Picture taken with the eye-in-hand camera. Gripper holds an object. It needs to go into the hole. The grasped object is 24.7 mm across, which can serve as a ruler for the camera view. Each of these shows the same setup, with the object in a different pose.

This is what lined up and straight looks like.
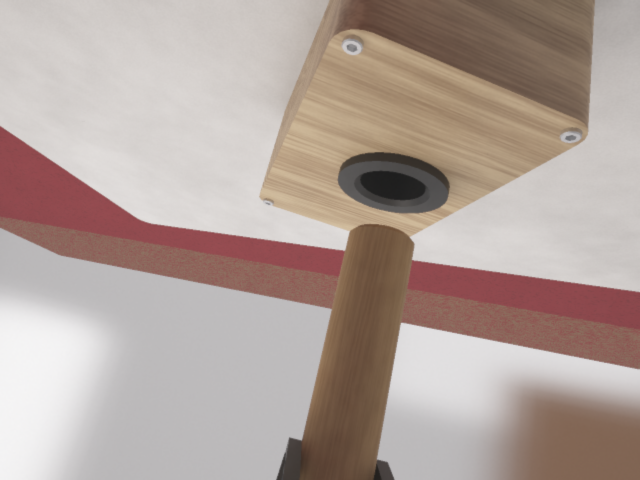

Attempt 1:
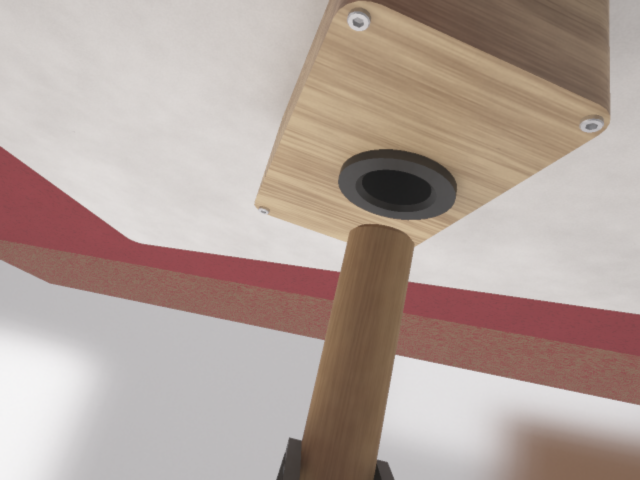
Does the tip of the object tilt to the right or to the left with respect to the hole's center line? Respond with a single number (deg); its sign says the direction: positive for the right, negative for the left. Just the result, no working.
0
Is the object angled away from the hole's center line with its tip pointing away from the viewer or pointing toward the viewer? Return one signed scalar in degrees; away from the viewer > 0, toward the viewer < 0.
-4

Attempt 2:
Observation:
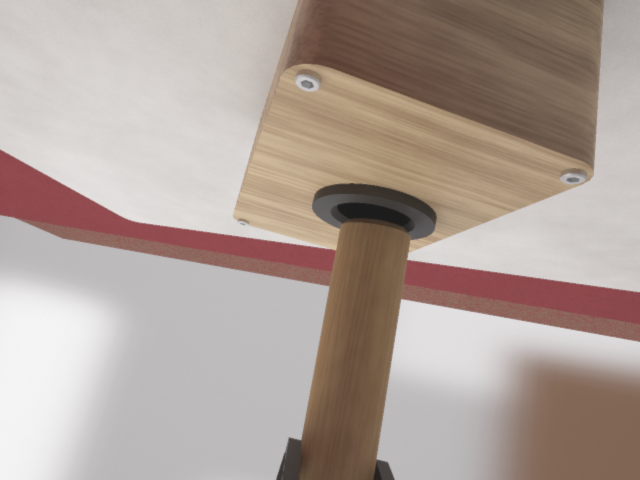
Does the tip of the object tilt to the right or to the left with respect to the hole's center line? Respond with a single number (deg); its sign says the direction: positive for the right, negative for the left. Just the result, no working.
-1
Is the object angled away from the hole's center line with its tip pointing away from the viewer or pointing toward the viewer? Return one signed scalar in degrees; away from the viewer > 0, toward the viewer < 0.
-6

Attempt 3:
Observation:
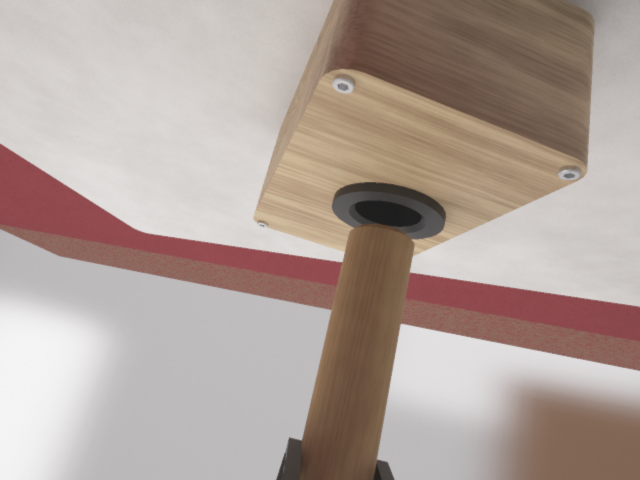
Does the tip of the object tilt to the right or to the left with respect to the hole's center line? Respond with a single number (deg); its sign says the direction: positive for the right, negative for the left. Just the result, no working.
0
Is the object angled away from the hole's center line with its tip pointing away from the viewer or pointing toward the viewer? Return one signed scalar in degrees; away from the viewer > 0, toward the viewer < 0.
0

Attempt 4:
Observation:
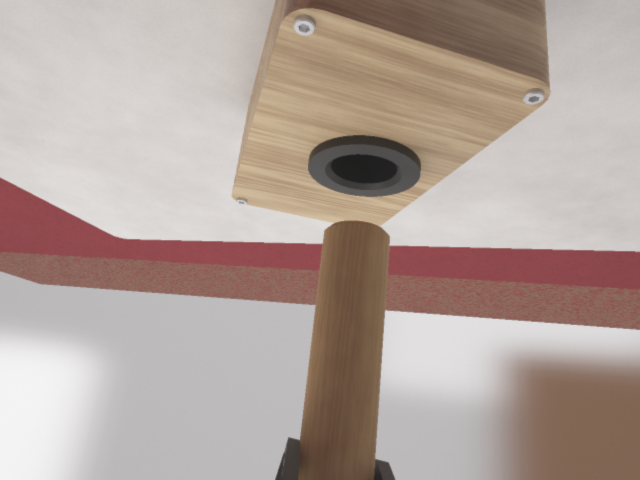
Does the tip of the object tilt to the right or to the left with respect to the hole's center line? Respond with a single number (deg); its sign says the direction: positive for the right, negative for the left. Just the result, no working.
0
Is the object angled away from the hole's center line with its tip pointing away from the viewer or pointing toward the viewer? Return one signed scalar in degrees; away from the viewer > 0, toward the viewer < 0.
0

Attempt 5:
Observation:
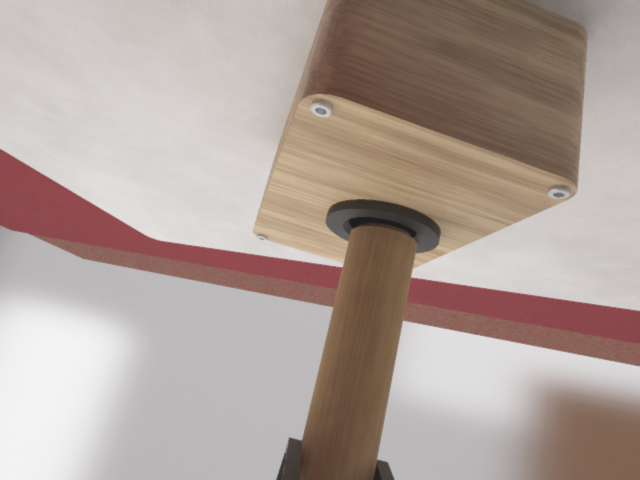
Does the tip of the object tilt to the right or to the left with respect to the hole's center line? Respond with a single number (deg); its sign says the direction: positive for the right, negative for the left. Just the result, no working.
0
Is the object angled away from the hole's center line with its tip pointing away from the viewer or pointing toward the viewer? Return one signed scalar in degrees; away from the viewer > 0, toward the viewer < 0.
-1

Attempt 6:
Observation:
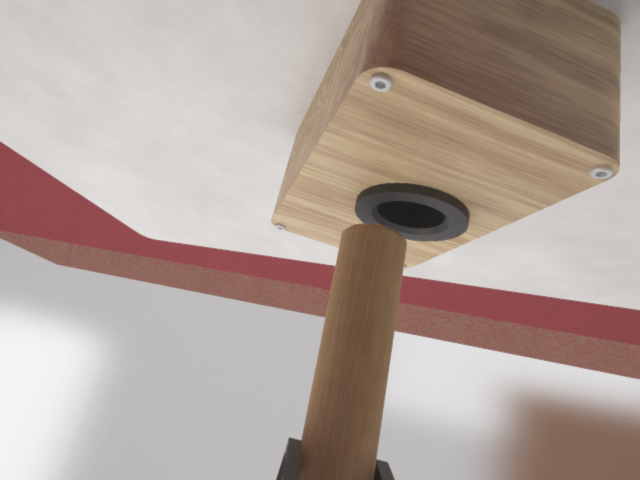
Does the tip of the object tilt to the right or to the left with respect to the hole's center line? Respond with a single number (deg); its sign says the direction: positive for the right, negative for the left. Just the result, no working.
-2
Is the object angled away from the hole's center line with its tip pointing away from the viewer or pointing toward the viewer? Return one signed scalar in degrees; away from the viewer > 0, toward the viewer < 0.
0

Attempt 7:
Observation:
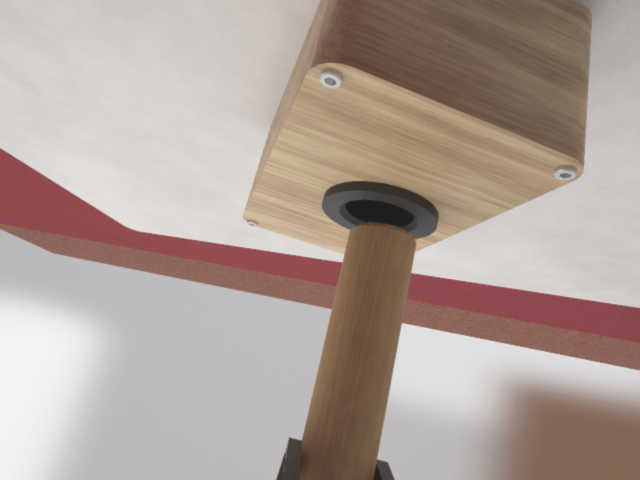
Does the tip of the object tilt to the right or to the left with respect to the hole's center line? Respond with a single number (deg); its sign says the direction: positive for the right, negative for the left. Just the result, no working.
0
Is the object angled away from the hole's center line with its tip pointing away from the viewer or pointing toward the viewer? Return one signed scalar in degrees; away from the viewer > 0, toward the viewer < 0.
-2
